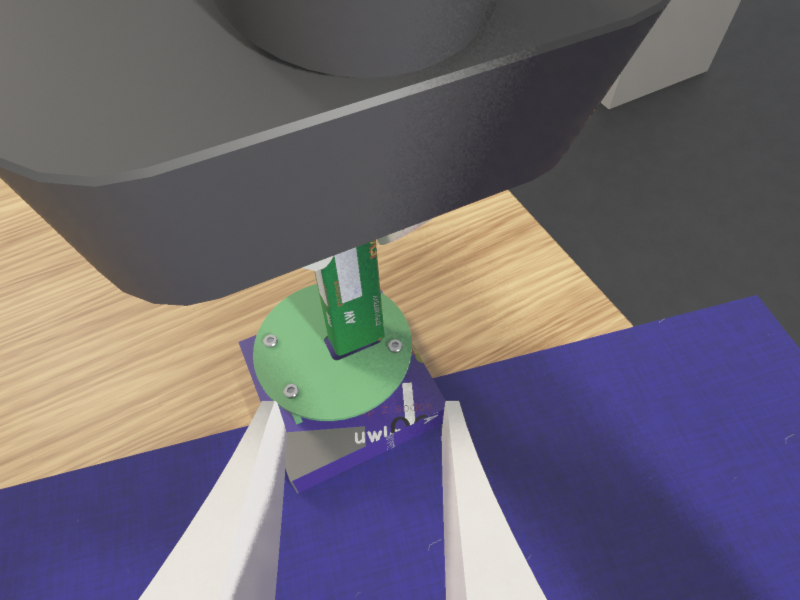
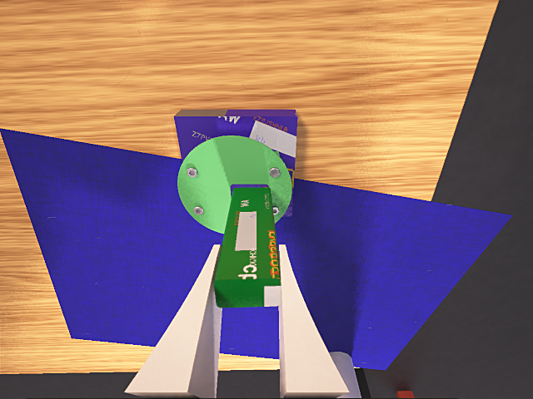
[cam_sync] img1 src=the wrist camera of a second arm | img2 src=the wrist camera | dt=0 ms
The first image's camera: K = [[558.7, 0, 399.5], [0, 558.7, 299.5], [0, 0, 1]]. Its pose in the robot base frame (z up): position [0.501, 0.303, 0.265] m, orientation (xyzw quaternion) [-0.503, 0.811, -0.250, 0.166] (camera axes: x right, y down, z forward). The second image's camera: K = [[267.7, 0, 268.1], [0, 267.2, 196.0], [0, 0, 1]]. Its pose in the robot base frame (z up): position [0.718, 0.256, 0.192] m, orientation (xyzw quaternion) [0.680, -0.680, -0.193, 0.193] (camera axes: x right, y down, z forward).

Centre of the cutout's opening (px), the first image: (352, 339)
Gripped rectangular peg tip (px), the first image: (356, 336)
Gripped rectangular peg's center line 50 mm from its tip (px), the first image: (344, 255)
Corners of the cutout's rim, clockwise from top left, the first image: (322, 337), (370, 317), (383, 341), (334, 362)
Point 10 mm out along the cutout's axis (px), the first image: (351, 327)
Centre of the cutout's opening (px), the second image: (249, 193)
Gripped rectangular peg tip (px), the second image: (252, 197)
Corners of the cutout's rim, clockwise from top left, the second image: (229, 184), (269, 184), (269, 203), (231, 203)
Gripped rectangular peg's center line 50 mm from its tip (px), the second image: (250, 242)
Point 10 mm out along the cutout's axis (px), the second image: (248, 202)
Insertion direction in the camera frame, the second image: [0.00, -0.53, 0.85]
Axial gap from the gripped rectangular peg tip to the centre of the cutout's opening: 0.0027 m
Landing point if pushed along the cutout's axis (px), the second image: (252, 194)
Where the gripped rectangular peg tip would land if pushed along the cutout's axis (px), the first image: (356, 339)
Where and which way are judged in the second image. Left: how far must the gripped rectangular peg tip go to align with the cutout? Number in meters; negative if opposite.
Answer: 0.0017
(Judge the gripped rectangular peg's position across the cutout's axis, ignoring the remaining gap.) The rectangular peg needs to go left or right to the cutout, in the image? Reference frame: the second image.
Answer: Left
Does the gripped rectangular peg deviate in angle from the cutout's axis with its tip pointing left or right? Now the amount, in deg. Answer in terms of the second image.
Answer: Left, 1°
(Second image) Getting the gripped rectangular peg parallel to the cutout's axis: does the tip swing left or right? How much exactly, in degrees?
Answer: Right, 1°
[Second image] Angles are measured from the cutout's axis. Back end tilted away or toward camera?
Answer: toward
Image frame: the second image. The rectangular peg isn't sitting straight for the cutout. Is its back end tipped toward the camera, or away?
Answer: Toward
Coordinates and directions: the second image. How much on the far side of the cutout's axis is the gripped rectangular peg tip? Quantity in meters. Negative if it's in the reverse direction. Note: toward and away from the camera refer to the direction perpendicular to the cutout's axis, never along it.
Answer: 0.0007
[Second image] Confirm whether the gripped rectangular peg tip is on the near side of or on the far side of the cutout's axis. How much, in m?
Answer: Far side, 0.0007 m
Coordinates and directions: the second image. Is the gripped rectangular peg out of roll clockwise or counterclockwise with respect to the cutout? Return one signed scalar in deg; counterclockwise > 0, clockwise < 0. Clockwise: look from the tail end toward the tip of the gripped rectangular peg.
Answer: 0
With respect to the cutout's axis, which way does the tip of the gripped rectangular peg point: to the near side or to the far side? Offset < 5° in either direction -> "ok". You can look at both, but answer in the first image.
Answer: Near side
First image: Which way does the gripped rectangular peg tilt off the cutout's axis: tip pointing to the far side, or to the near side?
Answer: Near side
